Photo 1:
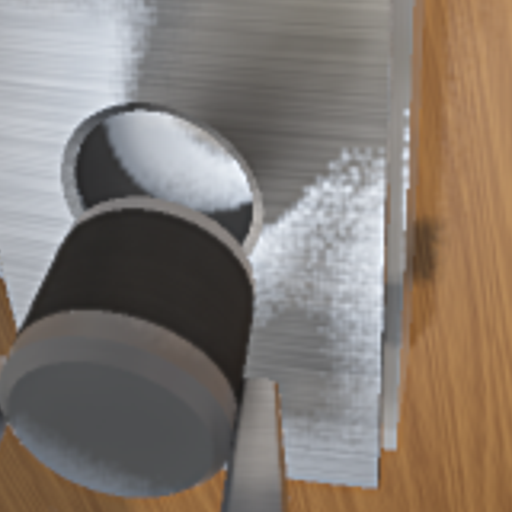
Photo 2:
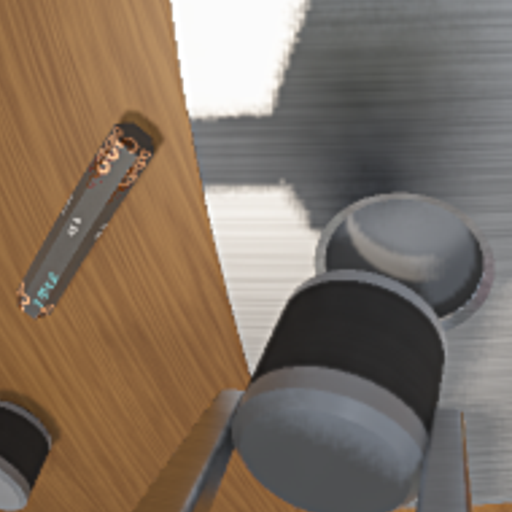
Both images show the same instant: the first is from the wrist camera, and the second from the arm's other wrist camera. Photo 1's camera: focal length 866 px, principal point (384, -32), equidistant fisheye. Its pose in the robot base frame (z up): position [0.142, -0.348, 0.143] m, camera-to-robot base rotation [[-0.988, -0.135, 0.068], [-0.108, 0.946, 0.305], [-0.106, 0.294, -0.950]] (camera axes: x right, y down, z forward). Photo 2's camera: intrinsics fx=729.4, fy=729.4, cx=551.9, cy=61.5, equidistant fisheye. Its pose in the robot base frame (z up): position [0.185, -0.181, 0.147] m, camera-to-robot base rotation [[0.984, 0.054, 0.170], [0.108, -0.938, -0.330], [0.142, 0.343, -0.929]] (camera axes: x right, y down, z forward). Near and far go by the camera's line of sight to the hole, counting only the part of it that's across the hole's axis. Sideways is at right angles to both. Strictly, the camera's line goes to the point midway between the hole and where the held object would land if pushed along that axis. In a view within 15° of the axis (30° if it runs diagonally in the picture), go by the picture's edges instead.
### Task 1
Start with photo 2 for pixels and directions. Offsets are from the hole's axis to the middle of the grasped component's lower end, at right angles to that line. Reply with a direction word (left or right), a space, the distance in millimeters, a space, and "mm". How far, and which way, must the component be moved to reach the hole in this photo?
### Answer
right 6 mm
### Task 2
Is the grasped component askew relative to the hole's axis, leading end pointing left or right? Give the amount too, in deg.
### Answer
7° right
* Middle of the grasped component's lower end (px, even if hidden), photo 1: (159, 271)
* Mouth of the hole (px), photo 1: (158, 199)
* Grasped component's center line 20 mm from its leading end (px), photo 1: (129, 365)
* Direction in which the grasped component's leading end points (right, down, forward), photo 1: [-0.02, -0.32, 0.95]
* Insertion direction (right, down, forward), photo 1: [0.11, -0.29, 0.95]
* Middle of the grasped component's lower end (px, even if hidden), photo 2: (365, 330)
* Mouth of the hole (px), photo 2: (404, 270)
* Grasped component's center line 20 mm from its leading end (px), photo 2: (341, 410)
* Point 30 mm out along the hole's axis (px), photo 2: (399, 377)
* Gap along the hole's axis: 18 mm
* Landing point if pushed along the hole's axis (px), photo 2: (371, 270)
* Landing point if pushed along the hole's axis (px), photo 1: (195, 205)
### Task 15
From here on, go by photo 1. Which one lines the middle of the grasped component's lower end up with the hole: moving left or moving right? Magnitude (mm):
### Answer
6 mm left
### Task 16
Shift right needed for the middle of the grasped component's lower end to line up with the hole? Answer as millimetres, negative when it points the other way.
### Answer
-6
